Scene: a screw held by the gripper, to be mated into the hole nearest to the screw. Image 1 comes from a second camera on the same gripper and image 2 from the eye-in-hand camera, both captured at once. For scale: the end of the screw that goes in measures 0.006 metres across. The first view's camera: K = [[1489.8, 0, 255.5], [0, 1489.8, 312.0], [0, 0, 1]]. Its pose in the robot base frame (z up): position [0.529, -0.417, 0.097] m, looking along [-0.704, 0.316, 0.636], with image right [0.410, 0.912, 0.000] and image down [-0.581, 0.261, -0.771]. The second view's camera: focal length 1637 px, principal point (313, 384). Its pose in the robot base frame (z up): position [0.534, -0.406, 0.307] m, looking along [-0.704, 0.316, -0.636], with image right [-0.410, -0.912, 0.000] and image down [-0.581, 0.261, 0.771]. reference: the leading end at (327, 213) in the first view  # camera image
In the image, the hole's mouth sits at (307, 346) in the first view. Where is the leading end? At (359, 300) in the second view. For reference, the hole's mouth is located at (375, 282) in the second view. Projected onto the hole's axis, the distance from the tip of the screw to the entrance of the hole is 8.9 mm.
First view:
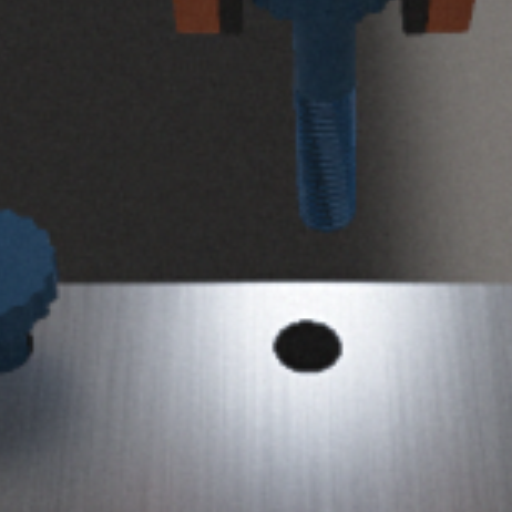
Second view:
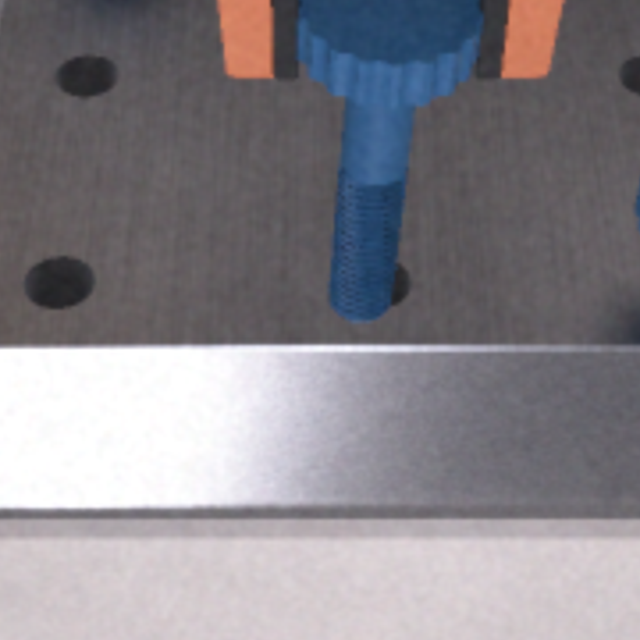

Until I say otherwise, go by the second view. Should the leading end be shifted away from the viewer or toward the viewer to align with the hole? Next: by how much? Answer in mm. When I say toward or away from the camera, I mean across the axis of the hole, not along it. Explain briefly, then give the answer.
The second view: leading end at (359, 300), hole at (375, 282)
The first view: leading end at (327, 213), hole at (307, 346)
Let g be the gap along the axis, d the offset away from the second view's camera, and s the offset to the right in the second view
s ≈ -1.5 mm
In the second view it looks -1.7 mm out along the axis: 0.68 g + 0.73 d = -1.7
In the first view it looks 13.9 mm out along the axis: 0.62 g - 0.79 d - 0.01 s = 13.9
Solving: g = 8.9 mm, d = -10.6 mm
Answer: 10.6 mm away
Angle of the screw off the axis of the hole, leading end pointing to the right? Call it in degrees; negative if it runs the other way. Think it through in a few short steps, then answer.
Leading end at (359, 300)
30 mm back along its center line: (386, 47)
If it were straight, that would be at (368, 43)
The difference has a component of 18.1 px to the right
At about 12.68 px/mm, that's 18.1 / 12.68 = 1.4 mm
Its rear end leans asin(1.4 / 30) = 3° that way, so its leading end points to the left
Answer: -3
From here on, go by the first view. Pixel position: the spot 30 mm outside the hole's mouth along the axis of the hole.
(316, 136)
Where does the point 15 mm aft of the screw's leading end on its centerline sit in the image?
(325, 103)
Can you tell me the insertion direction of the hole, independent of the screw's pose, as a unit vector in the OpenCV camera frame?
[0.00, 0.64, 0.77]
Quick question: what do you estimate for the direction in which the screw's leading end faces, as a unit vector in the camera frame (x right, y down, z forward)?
[0.05, 0.65, 0.76]
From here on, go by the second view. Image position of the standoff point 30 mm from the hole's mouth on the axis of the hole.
(385, 47)
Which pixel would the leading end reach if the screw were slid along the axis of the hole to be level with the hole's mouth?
(357, 362)
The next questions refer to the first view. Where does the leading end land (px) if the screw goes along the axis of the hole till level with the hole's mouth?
(324, 269)
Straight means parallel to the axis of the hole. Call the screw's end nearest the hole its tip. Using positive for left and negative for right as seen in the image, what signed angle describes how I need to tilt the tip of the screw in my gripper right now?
3°
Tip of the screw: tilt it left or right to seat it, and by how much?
Left by 3°
